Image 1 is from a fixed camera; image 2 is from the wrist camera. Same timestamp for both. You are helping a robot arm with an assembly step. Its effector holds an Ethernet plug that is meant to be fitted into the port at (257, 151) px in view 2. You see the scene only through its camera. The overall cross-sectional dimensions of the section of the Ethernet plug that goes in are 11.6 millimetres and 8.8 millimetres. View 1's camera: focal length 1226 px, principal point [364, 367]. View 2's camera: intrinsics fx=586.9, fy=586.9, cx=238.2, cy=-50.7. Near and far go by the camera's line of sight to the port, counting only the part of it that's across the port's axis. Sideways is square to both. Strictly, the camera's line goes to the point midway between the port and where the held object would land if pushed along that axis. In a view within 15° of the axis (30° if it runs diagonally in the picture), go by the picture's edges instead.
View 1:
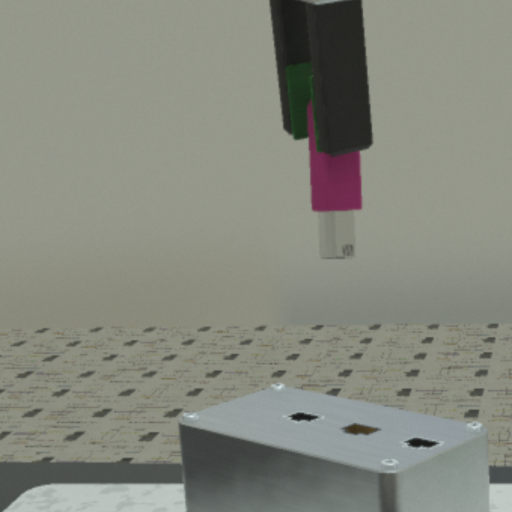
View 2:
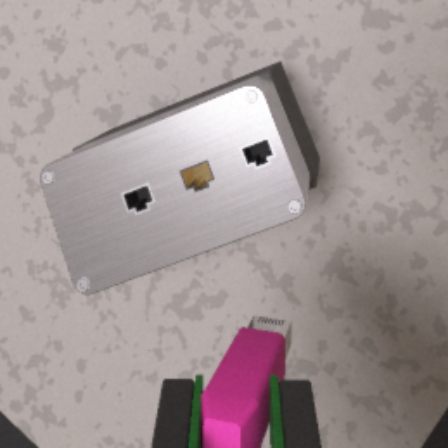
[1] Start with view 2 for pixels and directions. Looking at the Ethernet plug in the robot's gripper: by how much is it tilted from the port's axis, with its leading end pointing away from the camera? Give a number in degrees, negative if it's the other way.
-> 1
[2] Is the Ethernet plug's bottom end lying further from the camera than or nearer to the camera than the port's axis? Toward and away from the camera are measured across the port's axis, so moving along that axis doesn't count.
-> further
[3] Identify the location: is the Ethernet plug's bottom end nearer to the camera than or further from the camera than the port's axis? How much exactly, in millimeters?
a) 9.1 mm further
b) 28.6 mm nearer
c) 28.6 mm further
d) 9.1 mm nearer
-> c
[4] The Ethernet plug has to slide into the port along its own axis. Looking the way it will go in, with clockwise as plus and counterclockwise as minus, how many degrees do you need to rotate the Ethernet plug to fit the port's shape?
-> -23°
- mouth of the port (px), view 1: [422, 442]
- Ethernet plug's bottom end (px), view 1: [338, 257]
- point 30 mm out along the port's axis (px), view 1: [419, 361]
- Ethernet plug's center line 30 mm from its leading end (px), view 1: [334, 162]
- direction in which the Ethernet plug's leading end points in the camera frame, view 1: [0.04, 0.99, 0.14]
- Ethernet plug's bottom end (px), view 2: [272, 329]
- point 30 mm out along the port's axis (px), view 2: [247, 169]
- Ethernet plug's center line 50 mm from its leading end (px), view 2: [226, 431]
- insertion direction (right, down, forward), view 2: [0.16, 0.11, 0.98]
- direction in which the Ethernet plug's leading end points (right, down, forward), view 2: [0.26, 0.17, 0.95]
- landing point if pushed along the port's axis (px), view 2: [290, 239]
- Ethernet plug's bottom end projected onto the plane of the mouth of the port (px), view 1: [349, 473]
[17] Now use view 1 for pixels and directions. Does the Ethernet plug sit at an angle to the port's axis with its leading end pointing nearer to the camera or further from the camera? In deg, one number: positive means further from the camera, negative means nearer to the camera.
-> -7
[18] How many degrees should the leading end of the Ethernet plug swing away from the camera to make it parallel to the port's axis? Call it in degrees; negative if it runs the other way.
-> 7
